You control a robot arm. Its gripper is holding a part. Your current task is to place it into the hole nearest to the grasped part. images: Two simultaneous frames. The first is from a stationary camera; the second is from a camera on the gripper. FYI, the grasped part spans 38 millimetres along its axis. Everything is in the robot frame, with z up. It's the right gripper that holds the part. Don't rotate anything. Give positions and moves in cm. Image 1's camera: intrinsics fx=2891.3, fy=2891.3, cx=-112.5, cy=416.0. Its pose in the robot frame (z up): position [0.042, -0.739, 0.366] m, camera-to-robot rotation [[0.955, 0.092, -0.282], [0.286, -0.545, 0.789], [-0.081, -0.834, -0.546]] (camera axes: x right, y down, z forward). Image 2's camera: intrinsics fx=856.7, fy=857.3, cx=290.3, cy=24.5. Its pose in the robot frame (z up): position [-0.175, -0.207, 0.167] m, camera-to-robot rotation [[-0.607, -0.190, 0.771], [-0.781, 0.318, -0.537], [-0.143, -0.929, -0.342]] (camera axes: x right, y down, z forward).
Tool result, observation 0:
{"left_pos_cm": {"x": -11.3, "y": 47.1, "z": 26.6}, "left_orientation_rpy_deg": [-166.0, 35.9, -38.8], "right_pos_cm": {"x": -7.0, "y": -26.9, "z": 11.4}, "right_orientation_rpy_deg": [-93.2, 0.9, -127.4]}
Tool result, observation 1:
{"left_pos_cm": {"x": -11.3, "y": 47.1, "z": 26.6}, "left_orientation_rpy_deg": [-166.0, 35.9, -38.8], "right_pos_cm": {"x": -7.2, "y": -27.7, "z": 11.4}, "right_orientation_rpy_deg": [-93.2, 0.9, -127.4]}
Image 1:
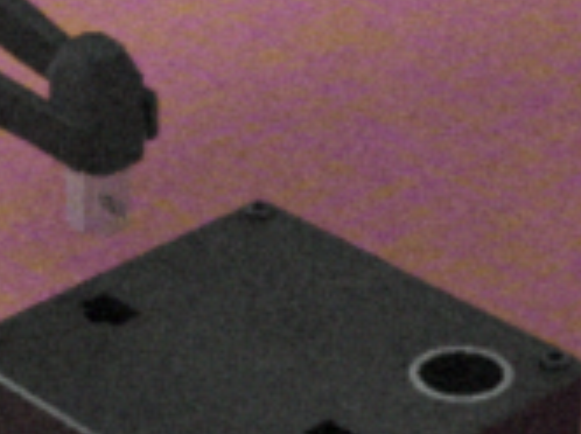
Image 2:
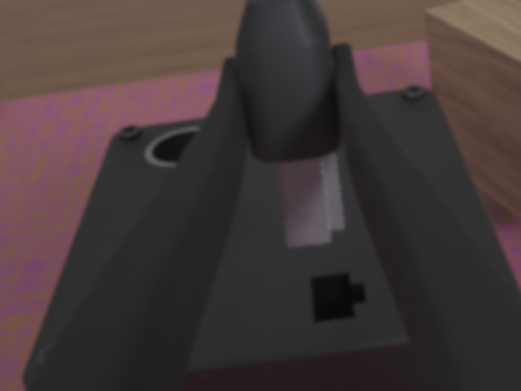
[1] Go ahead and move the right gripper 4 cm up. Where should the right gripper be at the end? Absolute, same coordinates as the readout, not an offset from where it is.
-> {"x": -7.2, "y": -27.7, "z": 15.4}
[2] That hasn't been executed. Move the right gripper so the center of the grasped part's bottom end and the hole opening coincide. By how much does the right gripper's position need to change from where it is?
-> {"x": 0.2, "y": -0.4, "z": -1.7}
